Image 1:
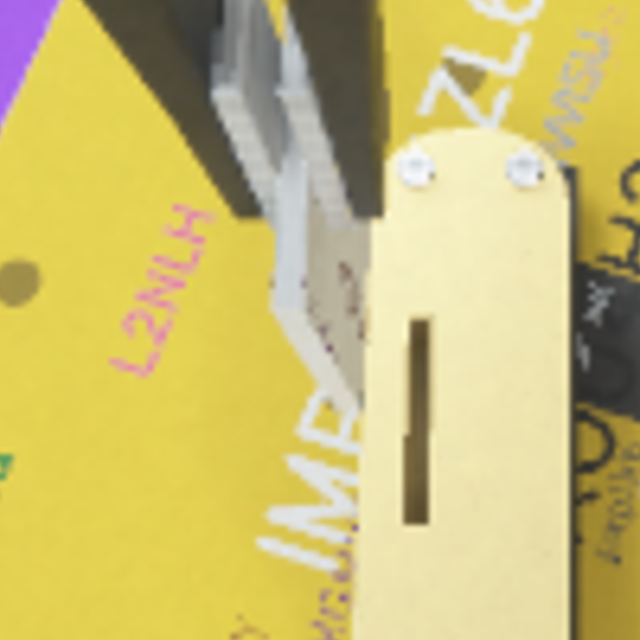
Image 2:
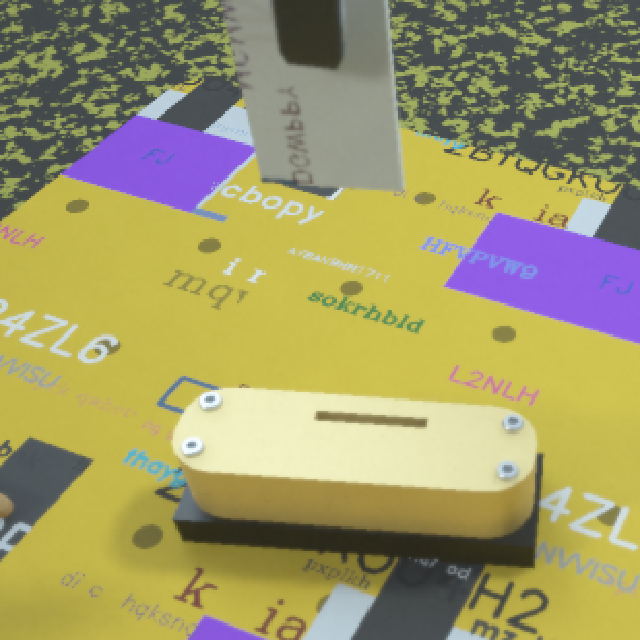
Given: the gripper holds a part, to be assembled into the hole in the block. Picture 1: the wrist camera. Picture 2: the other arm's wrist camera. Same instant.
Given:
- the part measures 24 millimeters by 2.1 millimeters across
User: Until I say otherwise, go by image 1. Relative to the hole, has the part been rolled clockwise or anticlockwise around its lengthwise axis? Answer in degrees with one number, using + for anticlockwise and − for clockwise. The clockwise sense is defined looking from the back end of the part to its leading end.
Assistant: 0
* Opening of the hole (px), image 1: (418, 418)
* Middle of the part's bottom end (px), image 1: (357, 275)
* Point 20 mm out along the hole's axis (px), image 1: (401, 379)
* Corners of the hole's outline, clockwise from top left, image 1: (408, 316), (433, 316), (427, 524), (401, 524)
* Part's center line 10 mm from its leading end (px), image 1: (341, 239)
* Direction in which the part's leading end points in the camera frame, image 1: [0.01, 0.33, 0.94]
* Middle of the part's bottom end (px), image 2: (333, 184)
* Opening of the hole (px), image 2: (371, 419)
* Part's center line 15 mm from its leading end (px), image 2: (320, 100)
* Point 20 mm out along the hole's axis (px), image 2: (360, 352)
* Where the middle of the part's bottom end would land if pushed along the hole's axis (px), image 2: (370, 419)
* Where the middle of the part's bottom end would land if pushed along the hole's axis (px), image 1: (418, 418)
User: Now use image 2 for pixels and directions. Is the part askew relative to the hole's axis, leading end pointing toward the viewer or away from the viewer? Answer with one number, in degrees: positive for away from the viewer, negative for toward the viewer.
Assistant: 0
